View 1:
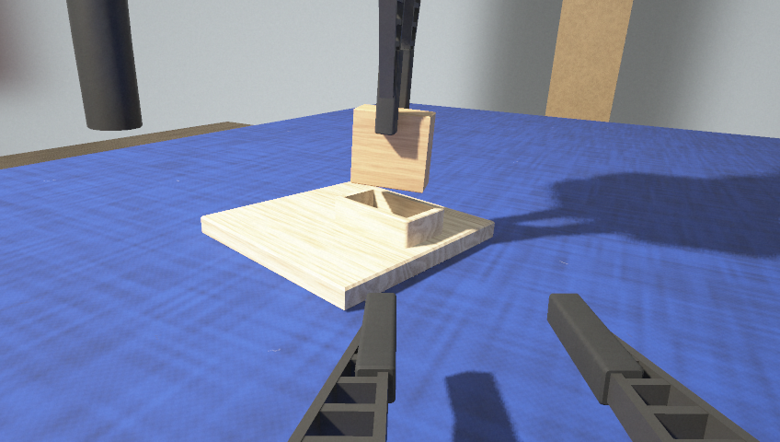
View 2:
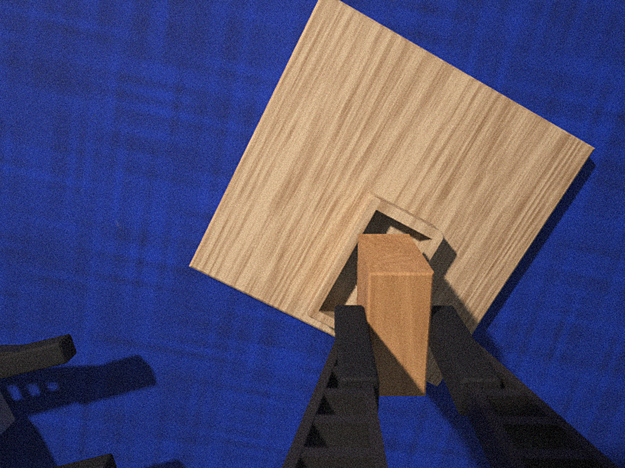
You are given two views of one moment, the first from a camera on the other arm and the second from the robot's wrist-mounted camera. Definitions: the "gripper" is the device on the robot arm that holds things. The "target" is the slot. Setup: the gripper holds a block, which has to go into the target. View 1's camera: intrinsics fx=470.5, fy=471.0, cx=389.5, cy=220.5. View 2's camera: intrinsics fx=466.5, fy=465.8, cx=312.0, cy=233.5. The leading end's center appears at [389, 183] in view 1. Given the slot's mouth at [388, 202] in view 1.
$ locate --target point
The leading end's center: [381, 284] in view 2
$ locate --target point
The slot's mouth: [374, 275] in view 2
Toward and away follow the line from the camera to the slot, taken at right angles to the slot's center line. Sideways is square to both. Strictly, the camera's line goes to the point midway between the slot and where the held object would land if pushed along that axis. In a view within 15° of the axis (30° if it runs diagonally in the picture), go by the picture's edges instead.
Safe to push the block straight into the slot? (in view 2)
Not yet. Roll the block 28° clockwise, as seen from its rear end. Then guide it straight in.
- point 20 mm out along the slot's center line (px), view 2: [383, 298]
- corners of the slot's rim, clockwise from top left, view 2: [376, 209], [432, 239], [372, 337], [318, 311]
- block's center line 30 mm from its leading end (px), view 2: [396, 330]
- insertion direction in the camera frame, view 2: [0.00, -0.24, 0.97]
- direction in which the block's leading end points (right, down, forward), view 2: [0.02, -0.27, 0.96]
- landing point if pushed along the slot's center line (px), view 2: [377, 275]
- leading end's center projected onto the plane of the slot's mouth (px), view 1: [389, 201]
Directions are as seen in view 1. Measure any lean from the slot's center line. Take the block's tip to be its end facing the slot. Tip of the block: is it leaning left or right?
Left.
